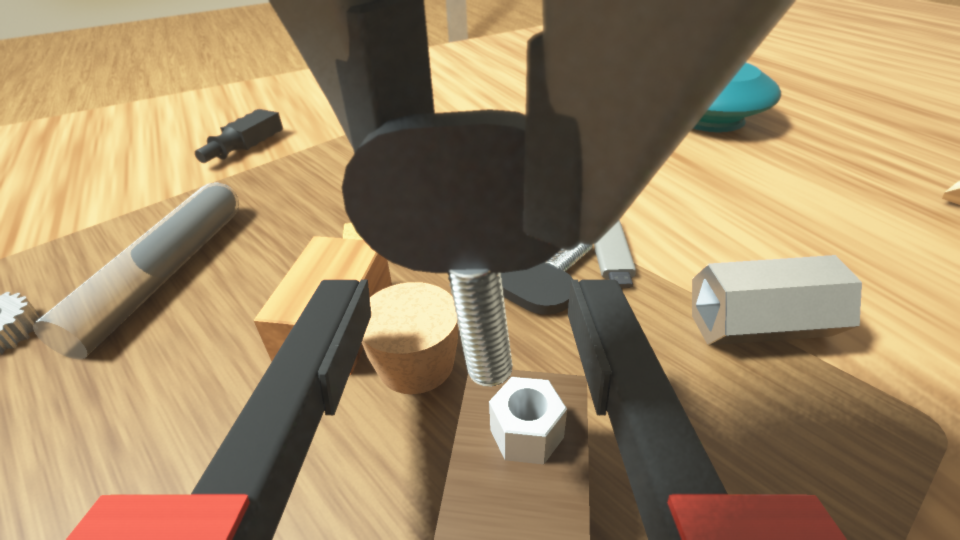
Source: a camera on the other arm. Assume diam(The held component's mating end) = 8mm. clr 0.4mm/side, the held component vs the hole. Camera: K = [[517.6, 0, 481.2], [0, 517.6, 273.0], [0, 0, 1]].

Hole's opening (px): (527, 404)
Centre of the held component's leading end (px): (490, 370)
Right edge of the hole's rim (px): (547, 404)
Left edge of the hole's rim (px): (507, 403)
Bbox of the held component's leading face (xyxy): [469, 354, 512, 387]
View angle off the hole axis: 36°
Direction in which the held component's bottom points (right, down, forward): [0.12, 0.78, 0.61]
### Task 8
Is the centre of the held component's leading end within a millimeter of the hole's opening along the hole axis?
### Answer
No
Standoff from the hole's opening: 23.9 mm
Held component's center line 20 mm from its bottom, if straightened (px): (487, 284)
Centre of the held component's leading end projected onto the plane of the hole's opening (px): (493, 446)
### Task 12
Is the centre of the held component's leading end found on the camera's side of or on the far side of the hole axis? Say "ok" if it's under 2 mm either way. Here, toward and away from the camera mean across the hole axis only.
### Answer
Camera's side
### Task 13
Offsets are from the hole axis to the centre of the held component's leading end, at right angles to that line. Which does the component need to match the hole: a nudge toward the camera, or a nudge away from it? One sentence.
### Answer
It needs a nudge away from the camera.
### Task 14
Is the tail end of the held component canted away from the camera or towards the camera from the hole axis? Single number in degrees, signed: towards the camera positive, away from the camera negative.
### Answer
-1
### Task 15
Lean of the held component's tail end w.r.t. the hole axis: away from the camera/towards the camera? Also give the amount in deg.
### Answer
1° away
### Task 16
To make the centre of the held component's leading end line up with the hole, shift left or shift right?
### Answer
Right
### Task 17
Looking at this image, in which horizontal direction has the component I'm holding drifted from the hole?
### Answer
To the left.
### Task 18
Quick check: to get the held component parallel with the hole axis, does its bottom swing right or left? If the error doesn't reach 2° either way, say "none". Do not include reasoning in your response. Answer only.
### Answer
Left
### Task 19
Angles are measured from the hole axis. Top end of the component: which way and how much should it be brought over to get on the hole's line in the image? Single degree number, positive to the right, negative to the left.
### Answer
5°
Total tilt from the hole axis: 5°
